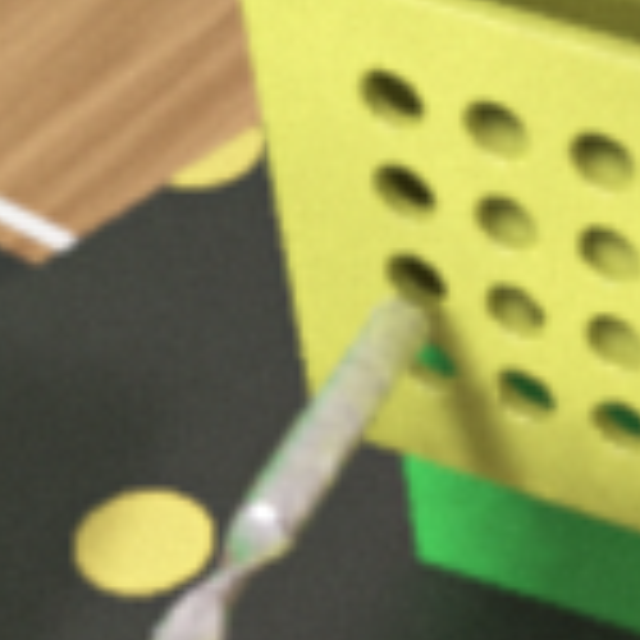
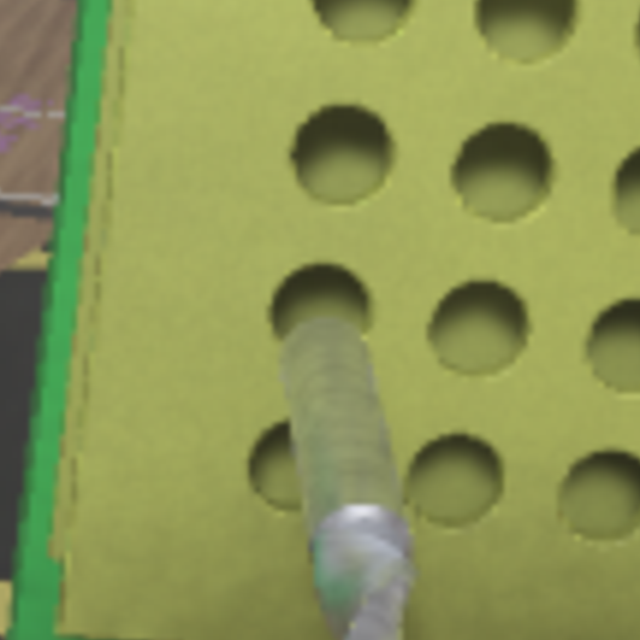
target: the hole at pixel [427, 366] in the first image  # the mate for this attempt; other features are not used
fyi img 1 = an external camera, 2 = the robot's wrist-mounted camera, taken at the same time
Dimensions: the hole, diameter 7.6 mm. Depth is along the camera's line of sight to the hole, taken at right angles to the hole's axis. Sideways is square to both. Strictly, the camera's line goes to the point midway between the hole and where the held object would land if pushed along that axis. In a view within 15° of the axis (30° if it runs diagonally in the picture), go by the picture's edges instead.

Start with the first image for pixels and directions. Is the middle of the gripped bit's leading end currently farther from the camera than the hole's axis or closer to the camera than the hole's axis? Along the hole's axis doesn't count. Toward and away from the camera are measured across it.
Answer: Closer
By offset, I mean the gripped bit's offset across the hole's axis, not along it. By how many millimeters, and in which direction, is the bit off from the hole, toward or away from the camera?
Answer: 8.5 mm toward the camera
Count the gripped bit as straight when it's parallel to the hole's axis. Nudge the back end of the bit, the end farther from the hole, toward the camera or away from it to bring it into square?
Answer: Toward the camera
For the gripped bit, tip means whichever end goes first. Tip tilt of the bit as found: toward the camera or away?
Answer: As found, the tip is tilted 8° toward the camera.
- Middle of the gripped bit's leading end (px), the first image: (407, 314)
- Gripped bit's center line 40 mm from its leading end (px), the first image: (223, 590)
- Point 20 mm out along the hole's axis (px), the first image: (341, 483)
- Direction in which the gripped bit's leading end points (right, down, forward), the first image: [0.44, -0.81, 0.38]
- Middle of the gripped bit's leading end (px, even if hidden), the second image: (323, 354)
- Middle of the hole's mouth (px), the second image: (299, 467)
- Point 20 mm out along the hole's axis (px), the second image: (334, 560)
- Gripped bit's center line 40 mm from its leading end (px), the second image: (374, 620)
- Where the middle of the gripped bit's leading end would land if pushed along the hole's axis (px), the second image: (319, 343)
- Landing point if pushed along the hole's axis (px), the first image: (419, 299)
